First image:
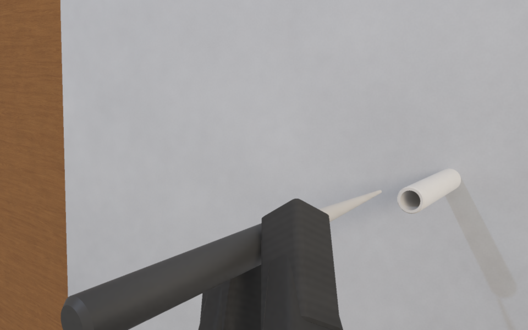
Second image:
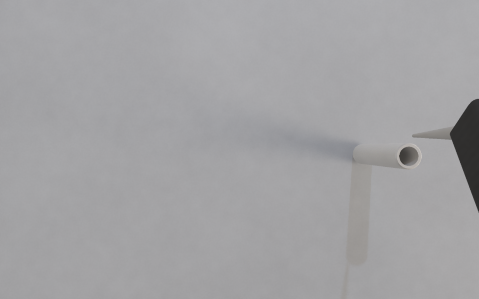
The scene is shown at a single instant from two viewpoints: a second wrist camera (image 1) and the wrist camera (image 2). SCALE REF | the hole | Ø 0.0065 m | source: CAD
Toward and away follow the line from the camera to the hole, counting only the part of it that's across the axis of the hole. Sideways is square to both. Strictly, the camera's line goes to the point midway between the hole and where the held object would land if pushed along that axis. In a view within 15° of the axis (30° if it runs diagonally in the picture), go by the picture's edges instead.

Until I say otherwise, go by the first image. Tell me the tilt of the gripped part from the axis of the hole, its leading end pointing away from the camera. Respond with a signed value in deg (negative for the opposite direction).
-3
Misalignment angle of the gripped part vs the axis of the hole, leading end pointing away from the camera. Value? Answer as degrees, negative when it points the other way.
-3
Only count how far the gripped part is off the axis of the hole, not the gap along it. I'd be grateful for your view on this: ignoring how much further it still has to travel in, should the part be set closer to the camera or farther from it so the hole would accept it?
closer
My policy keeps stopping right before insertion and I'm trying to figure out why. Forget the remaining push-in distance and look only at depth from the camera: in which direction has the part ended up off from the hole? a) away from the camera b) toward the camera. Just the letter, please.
a
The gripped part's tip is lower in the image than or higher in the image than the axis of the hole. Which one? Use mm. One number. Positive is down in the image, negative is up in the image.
-7
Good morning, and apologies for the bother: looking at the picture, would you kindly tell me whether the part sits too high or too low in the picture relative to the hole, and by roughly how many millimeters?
Too high, by 7 mm
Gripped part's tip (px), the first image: (380, 191)
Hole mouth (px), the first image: (410, 200)
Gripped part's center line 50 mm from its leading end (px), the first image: (288, 231)
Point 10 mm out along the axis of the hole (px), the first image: (399, 206)
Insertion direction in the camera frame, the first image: [0.58, -0.11, 0.81]
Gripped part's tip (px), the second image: (413, 135)
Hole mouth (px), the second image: (408, 156)
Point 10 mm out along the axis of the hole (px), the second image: (422, 156)
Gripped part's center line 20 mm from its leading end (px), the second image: (443, 133)
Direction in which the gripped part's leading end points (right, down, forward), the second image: [0.03, -0.01, 1.00]
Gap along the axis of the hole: 11 mm
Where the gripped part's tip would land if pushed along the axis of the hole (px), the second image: (399, 136)
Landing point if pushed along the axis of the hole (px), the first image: (392, 186)
